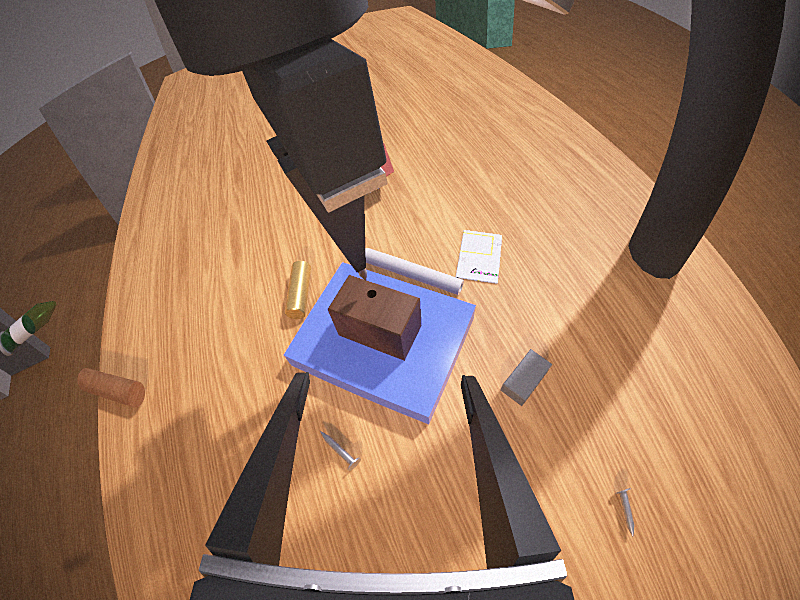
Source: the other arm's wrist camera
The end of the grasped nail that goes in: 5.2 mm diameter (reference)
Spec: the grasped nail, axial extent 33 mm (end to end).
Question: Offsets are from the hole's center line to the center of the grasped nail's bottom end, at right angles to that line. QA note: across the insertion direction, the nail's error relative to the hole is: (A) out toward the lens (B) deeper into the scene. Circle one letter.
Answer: B
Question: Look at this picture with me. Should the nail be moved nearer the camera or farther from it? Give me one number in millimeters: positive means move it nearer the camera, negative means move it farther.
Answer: +2.5 mm
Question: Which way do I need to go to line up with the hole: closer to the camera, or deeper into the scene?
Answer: Closer to the camera.
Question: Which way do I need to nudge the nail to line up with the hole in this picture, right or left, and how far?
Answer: Right, 1.5 mm
